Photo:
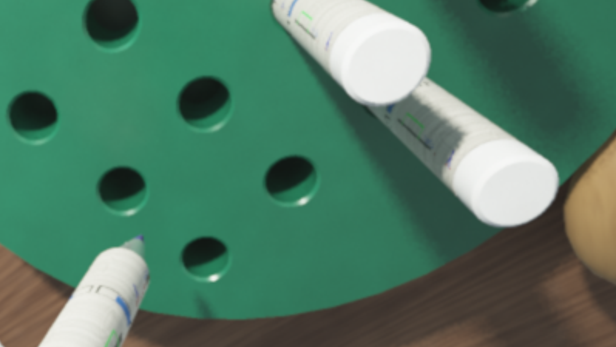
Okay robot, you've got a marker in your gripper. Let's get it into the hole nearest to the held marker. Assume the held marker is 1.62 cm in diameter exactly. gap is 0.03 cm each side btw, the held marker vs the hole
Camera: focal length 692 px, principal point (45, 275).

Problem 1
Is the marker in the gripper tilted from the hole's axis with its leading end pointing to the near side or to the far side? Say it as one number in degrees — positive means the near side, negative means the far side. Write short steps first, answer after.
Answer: Leading end at (141, 237)
50 mm back along its center line: (103, 306)
If it were straight, that would be at (140, 323)
The difference has a component of 13.8 px to the near side
At about 3.32 px/mm, that's 13.8 / 3.32 = 4.2 mm
Its rear end leans asin(4.2 / 50) = 5° that way, so its leading end points to the far side
So: -5

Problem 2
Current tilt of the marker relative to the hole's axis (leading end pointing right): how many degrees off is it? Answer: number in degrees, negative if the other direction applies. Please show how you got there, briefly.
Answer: Leading end at (141, 237)
50 mm back along its center line: (103, 306)
If it were straight, that would be at (140, 323)
The difference has a component of 36.9 px left
At about 3.96 px/mm, that's 36.9 / 3.96 = 9.3 mm
Its rear end leans asin(9.3 / 50) = 11° that way, so its leading end points right
So: 11

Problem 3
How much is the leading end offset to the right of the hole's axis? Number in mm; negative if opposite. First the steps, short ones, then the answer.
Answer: Leading end at (141, 237), hole at (122, 191)
Gap along the axis ≈ 29.4 mm
Pushed straight in, it lands at (141, 200)
Its miss has a component of 19.4 px right
Scale that way ≈ 2.86 px/mm
Offset = 19.4 / 2.86 = 6.8 mm
So: 6.8

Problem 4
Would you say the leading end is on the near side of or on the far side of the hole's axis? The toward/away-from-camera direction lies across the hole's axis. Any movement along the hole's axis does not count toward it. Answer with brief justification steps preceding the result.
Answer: Leading end at (141, 237), hole at (122, 191)
Gap along the axis ≈ 29.4 mm
Pushed straight in, it lands at (141, 200)
Its miss has a component of 9.3 px to the far side
Scale that way ≈ 2.63 px/mm
Offset = 9.3 / 2.63 = 3.5 mm
So: Far side
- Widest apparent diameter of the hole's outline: 48 px
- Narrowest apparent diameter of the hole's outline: 44 px
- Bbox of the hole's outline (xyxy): [98, 168, 146, 212]
